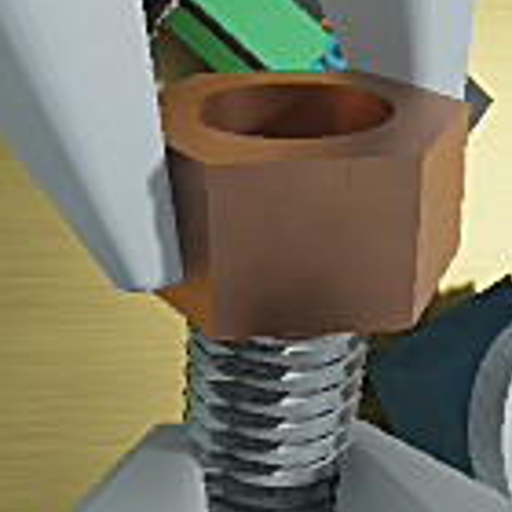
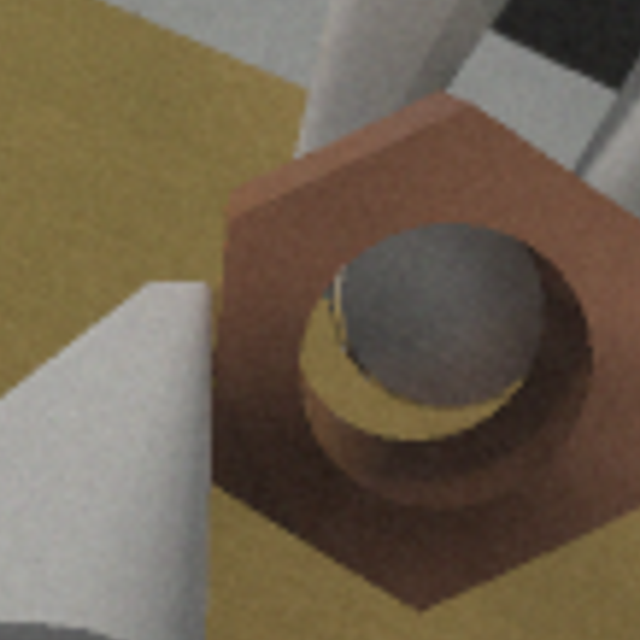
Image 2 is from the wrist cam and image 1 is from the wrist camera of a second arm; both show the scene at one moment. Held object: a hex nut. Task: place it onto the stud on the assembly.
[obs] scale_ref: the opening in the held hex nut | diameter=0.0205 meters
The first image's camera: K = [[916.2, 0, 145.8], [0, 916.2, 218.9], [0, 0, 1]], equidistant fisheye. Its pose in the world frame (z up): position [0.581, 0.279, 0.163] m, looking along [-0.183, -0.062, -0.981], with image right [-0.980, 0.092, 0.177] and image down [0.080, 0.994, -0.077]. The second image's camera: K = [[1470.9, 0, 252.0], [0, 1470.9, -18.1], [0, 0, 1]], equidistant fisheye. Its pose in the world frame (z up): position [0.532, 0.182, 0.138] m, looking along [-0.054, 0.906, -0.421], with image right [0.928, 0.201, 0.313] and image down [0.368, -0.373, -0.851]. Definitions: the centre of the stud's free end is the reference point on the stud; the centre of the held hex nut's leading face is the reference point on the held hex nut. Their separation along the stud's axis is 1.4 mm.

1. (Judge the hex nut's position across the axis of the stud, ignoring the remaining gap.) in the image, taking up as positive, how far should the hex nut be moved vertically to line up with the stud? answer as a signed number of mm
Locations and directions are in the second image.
+1.5 mm
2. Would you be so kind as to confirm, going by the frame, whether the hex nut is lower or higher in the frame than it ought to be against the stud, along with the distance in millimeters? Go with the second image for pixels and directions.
Lower, 1.5 mm
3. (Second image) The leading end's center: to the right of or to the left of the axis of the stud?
left
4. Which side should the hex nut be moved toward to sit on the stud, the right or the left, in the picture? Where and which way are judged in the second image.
right
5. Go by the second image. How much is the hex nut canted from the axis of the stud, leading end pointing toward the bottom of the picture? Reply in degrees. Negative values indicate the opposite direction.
-4
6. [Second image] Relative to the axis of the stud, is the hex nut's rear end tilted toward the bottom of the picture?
yes
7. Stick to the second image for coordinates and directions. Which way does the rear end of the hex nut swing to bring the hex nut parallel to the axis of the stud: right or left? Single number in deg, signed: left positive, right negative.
2
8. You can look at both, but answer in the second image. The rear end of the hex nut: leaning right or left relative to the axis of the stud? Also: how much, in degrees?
right, 2°
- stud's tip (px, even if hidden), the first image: (281, 286)
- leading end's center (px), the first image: (293, 261)
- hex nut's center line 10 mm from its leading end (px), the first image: (293, 173)
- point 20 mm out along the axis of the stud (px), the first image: (295, 103)
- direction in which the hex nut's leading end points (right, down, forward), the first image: [0.06, 0.92, 0.39]
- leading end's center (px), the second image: (418, 318)
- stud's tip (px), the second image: (451, 297)
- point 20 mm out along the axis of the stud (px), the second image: (484, 332)
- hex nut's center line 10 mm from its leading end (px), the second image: (434, 346)
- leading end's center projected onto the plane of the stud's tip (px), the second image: (416, 315)
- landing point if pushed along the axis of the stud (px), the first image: (292, 273)
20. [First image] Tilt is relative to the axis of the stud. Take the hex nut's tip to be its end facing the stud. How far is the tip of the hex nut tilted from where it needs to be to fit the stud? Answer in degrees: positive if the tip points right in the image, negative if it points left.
+4°
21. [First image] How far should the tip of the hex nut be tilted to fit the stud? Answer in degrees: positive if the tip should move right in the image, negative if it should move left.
-4°
